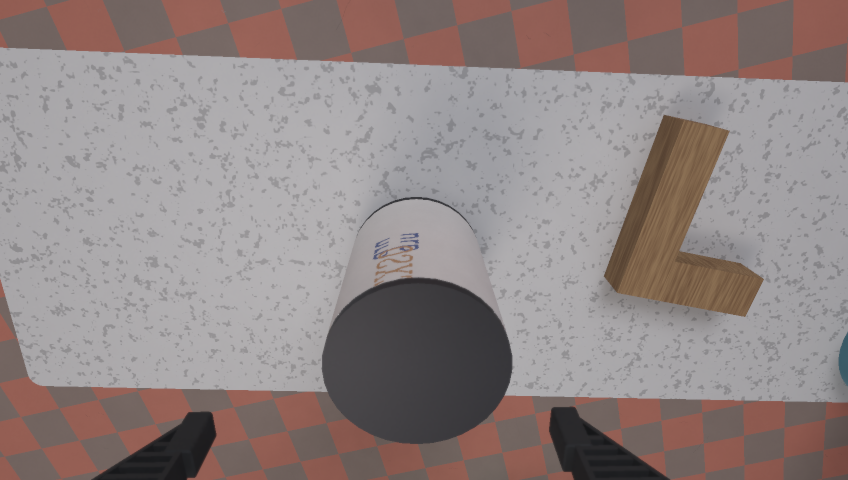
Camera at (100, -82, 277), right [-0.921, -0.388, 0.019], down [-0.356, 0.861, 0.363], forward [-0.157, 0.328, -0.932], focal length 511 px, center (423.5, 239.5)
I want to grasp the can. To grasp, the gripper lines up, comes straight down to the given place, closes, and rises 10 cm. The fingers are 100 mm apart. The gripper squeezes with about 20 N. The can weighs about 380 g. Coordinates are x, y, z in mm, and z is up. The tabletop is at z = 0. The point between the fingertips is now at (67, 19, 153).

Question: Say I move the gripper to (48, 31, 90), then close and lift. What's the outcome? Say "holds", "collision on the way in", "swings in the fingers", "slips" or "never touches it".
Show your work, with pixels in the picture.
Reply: Open fingertips: (308, 354) and (540, 351)
Their height above the table: 90 mm
Way in: clear.
The fingers overlap it by 20 mm from their tips.
Width at the pads: 73 mm
Once gripped, the pads press on it about 5° from head-on.
Weight: about 380 g
Center of mass: (416, 301), 6 mm horizontally from the middle of where it's gripped
The pads can hold that.
Answer: holds

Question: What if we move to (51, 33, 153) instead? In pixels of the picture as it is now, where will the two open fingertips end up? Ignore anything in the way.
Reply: (255, 472) and (574, 467)

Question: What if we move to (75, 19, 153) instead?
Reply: (190, 416) and (527, 411)

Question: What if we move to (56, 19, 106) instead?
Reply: (288, 347) and (545, 344)

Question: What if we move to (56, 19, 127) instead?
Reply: (274, 380) and (559, 376)
